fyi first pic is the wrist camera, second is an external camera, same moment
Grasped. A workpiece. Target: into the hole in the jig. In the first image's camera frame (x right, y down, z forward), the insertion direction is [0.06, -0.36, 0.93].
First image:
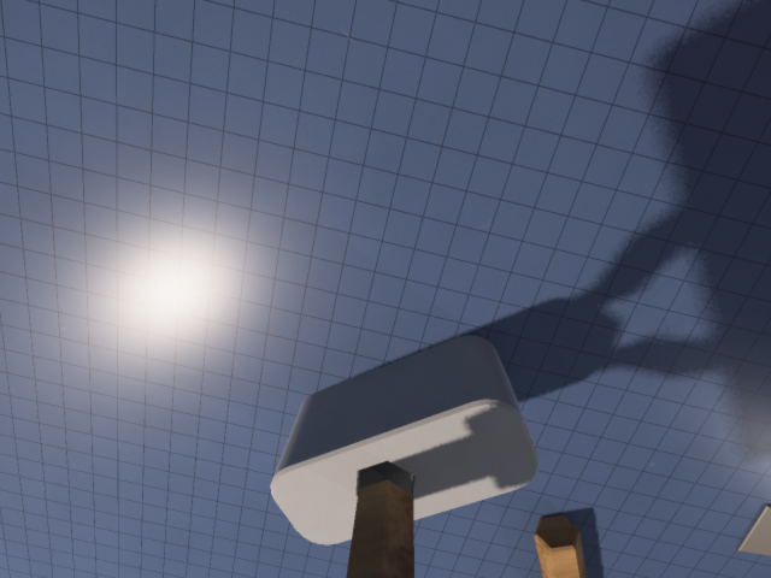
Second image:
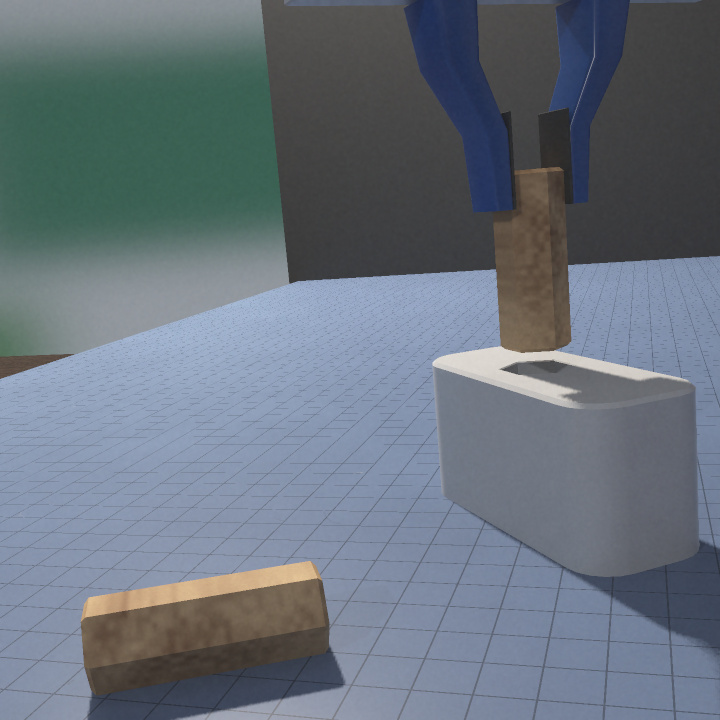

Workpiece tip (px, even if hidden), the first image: (385, 501)
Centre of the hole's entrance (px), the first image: (385, 486)
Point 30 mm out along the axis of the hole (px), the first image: (378, 572)
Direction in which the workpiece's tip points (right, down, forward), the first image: [0.06, -0.36, 0.93]
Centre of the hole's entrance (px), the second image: (537, 367)
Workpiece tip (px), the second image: (536, 347)
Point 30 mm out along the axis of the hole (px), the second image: (531, 265)
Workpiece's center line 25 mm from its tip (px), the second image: (531, 262)
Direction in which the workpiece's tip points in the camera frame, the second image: [0.09, 0.98, 0.18]
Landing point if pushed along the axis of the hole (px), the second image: (537, 367)
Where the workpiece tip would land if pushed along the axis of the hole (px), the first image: (386, 486)
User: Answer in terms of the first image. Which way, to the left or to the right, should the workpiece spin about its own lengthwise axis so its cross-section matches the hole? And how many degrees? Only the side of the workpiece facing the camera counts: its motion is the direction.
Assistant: 0 degrees
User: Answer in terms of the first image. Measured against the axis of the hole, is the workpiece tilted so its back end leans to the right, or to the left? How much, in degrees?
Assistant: 0 degrees
